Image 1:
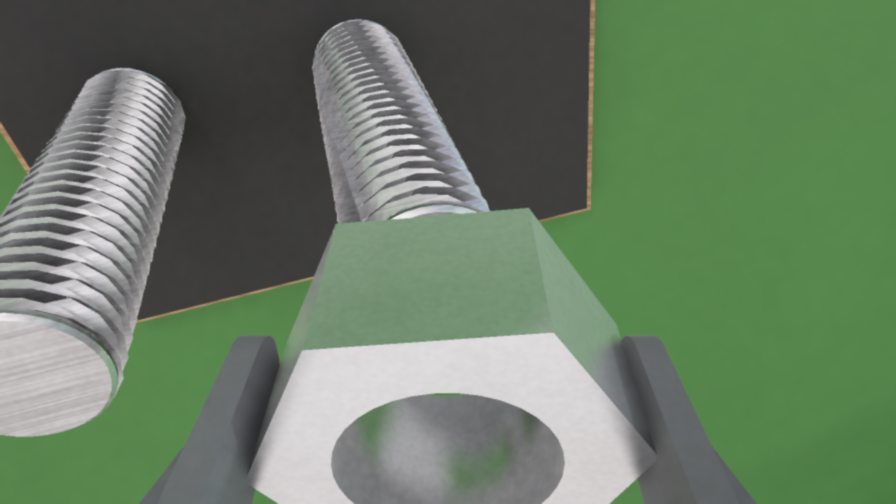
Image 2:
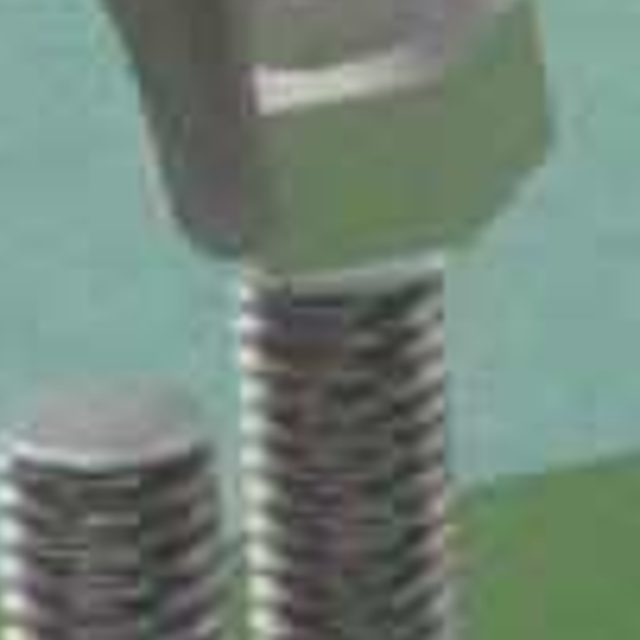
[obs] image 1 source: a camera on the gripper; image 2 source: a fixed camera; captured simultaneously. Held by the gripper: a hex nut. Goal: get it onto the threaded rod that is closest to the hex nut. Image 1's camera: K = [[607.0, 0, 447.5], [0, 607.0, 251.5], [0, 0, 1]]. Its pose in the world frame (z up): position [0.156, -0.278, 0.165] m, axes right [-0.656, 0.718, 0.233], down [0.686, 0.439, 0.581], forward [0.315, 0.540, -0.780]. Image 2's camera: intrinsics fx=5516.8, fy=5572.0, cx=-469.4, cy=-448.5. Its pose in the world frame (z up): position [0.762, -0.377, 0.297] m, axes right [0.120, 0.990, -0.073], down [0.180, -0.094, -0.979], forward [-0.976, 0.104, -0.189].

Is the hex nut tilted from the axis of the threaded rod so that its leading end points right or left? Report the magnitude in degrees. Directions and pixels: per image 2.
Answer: Right, 7°

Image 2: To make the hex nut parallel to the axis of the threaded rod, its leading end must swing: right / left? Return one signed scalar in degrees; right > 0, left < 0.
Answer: -7

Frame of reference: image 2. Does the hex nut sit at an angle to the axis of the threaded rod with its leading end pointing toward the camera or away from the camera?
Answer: Away

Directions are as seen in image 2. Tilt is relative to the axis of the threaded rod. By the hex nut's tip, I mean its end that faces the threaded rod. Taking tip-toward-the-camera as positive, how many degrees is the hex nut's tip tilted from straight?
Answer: -11 degrees

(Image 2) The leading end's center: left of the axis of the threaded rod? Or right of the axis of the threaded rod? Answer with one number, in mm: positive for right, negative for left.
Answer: 3

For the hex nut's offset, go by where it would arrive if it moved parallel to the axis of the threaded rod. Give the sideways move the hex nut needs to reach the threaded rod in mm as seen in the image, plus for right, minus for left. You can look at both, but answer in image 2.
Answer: -3 mm

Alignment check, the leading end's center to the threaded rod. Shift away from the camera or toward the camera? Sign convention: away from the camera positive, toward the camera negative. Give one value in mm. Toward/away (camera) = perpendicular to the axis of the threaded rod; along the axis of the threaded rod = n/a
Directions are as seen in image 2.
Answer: 2

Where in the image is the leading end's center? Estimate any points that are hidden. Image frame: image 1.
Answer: (447, 334)

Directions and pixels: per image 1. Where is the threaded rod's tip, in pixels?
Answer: (432, 277)

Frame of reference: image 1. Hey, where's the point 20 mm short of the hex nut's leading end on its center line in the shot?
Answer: (447, 466)

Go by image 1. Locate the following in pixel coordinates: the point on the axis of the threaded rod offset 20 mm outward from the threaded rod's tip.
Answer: (469, 382)

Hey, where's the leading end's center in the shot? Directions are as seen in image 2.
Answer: (357, 178)

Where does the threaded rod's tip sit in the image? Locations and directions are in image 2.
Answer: (337, 250)

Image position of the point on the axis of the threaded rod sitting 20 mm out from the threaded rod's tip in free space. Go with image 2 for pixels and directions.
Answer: (328, 76)

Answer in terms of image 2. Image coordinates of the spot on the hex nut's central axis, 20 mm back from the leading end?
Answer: (326, 18)

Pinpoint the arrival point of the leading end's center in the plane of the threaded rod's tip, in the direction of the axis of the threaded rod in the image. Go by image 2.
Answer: (361, 254)

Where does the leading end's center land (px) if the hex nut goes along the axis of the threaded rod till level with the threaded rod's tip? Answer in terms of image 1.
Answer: (433, 293)

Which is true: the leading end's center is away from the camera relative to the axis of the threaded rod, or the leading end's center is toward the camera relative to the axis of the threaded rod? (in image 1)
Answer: Away

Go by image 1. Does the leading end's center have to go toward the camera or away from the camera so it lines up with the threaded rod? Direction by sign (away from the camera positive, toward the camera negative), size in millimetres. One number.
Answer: -3
